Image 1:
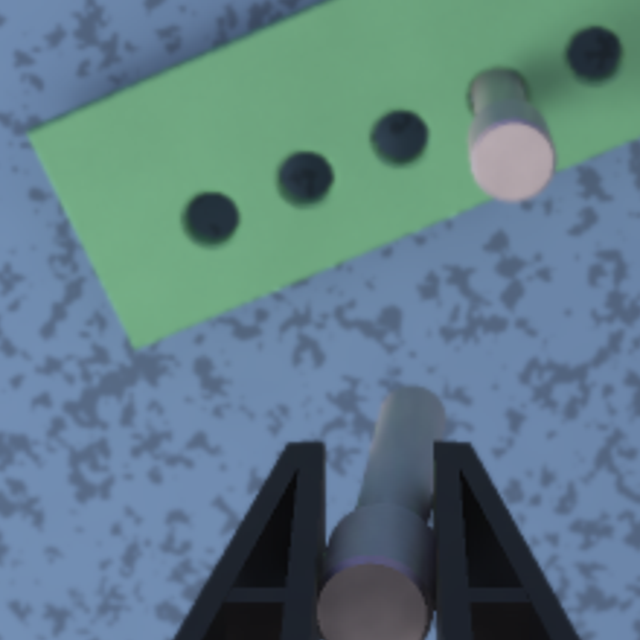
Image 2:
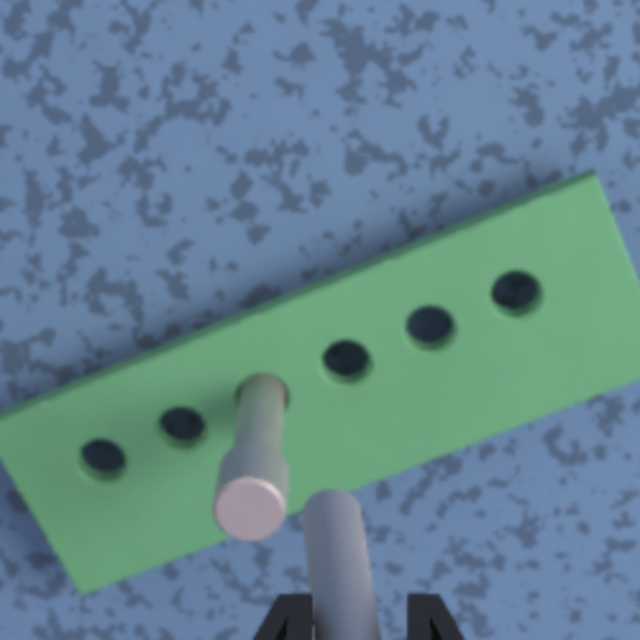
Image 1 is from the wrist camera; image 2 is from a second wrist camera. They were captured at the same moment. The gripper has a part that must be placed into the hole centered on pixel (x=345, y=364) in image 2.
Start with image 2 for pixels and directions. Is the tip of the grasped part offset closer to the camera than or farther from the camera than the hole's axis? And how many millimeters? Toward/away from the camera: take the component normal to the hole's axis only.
12.6 mm closer

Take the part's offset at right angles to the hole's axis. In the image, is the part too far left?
Yes

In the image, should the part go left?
No

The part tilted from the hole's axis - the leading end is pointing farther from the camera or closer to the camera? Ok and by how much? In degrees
0 deg

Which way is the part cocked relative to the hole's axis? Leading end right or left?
Left

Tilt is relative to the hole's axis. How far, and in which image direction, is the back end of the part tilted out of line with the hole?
5° to the right
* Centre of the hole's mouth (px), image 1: x=401, y=137
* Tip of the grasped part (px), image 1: x=412, y=415
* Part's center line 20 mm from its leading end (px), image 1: x=397, y=491
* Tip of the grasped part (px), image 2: x=331, y=513
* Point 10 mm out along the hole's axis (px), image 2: x=344, y=392
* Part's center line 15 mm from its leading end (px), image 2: x=340, y=581
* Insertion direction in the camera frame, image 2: [0.00, -0.45, 0.89]
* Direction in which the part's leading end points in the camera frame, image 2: [-0.08, -0.45, 0.89]
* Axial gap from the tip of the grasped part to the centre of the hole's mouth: 69.7 mm
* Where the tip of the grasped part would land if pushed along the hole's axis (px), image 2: x=339, y=284
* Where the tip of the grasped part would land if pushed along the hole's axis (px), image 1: x=407, y=231

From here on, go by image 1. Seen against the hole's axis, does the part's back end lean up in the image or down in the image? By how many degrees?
0 deg

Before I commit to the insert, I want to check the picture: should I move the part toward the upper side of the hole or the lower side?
Move it toward the upper side in the picture.

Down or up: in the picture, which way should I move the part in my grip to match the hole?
up
